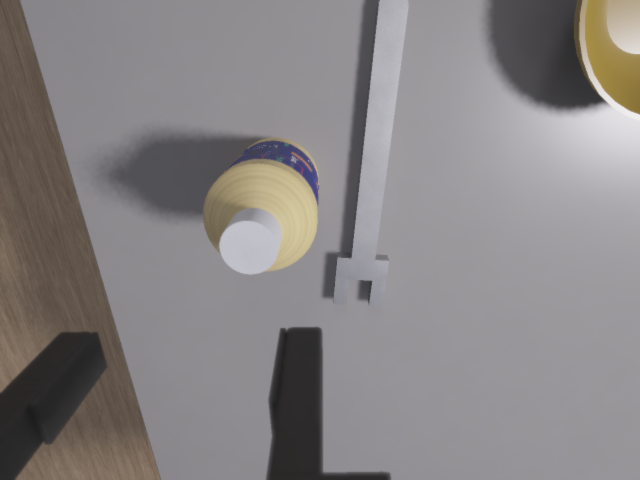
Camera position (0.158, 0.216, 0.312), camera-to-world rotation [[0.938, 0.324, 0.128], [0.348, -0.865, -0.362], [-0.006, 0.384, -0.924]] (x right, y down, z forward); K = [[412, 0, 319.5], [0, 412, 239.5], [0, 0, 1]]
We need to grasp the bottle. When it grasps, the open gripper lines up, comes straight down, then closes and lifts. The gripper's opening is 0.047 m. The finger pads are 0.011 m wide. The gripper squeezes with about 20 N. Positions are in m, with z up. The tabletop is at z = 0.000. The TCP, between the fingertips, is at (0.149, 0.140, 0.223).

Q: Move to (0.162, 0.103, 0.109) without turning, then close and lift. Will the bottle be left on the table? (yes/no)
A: yes
